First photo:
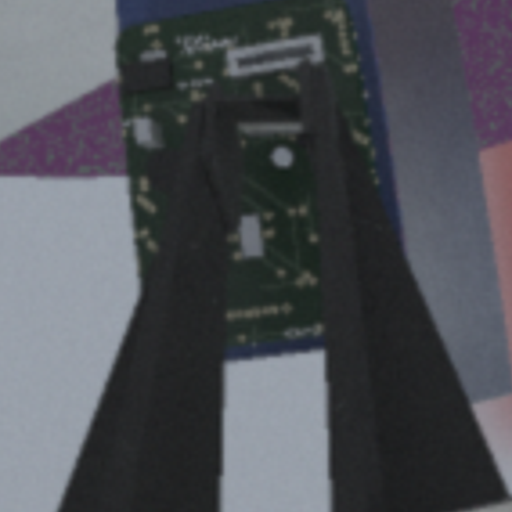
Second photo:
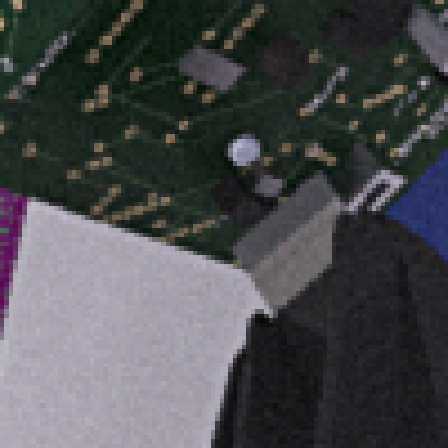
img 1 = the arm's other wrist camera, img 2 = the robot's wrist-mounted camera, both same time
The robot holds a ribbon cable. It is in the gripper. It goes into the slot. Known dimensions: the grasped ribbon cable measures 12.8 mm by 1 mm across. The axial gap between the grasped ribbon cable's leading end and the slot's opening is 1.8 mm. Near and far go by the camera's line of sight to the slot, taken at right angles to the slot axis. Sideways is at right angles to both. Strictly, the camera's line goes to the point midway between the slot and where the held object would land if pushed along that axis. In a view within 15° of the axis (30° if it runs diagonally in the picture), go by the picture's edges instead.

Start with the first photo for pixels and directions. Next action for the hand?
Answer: Roll the ribbon cable 8° counterclockwise, as seen from its tail end. Move the ribbon cable 2.2 mm left and 13.6 mm up in the image. Then guide it straight in.
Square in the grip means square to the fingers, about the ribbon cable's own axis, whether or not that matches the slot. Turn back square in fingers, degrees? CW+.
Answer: -14°
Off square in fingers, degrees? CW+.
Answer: +14°
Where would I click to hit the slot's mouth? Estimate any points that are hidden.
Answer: (274, 55)
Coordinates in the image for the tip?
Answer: (285, 131)
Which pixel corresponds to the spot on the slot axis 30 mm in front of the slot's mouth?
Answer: (240, 9)
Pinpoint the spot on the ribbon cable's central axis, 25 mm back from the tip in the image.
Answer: (259, 103)
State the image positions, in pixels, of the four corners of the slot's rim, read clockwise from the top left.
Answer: (236, 57), (311, 44), (313, 53), (237, 66)
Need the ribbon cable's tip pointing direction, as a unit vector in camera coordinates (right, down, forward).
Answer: [0.19, 0.26, 0.95]
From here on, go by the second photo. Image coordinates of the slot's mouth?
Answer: (345, 225)
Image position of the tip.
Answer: (277, 211)
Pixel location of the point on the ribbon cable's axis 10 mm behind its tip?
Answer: (321, 276)
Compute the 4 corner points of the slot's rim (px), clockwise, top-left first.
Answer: (381, 182), (389, 185), (311, 266), (302, 263)
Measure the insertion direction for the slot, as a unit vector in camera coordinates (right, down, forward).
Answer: [-0.46, -0.59, 0.66]
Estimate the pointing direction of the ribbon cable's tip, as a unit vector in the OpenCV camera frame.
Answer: [-0.46, -0.59, 0.66]
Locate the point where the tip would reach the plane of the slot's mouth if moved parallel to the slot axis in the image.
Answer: (269, 199)
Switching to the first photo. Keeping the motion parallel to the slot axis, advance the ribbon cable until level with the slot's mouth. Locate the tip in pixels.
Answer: (287, 132)
